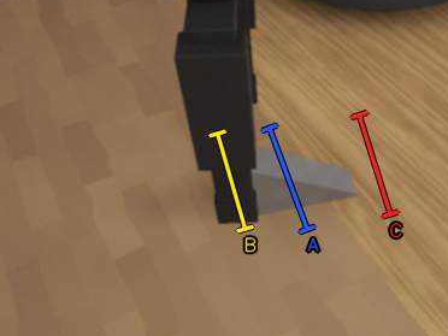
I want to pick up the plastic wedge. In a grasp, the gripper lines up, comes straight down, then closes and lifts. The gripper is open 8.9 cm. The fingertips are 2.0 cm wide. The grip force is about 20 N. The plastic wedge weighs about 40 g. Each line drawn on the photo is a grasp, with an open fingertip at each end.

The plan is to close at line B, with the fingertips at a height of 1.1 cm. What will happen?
It slips out as the fingers close.
